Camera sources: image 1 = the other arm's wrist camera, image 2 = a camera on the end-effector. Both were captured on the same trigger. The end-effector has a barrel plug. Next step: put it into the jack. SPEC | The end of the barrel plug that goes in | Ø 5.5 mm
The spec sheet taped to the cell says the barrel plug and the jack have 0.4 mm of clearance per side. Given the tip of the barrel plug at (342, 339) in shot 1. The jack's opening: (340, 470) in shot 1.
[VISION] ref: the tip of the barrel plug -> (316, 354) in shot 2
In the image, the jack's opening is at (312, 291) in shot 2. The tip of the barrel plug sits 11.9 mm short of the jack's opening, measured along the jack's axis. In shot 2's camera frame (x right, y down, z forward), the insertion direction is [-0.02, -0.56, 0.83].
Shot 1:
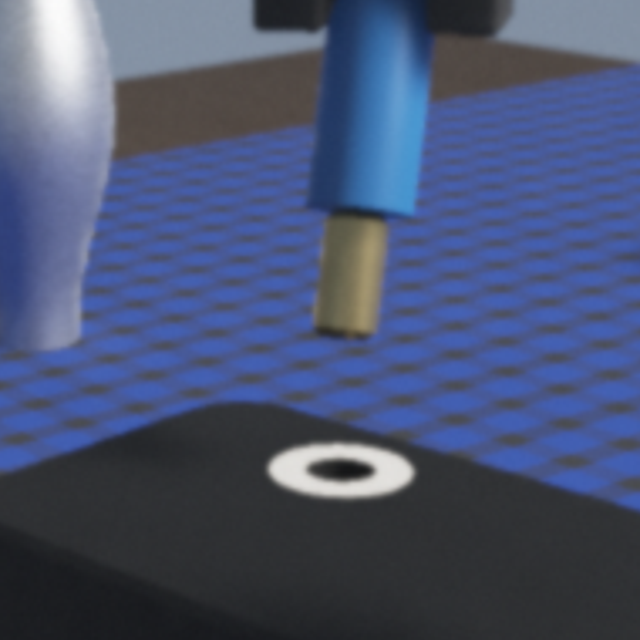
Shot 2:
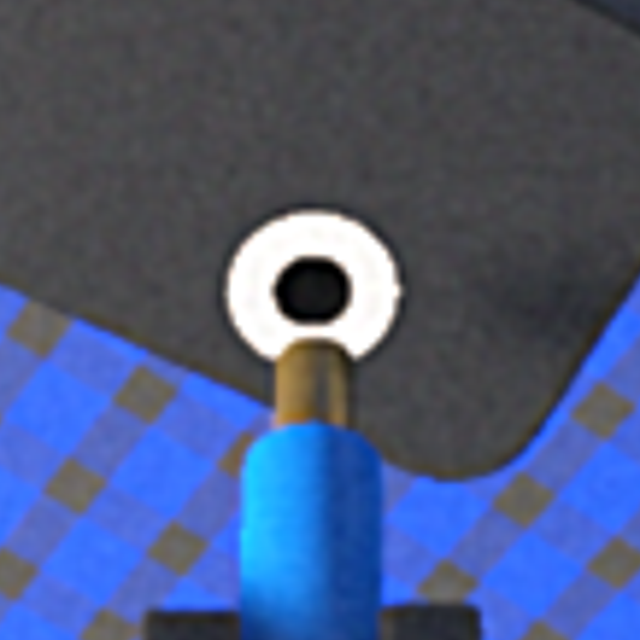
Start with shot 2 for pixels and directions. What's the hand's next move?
Swing the barrel plug's tail end 3 deg to the right and 20 deg toward the viewer, pivoting on its tip. Then slide it straight in.
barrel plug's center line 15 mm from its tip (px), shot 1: (364, 165)
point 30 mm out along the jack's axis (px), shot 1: (347, 130)
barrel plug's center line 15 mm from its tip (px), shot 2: (313, 515)
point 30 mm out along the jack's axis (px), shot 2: (322, 473)
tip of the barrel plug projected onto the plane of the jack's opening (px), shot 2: (312, 289)
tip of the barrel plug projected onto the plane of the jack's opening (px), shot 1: (340, 470)
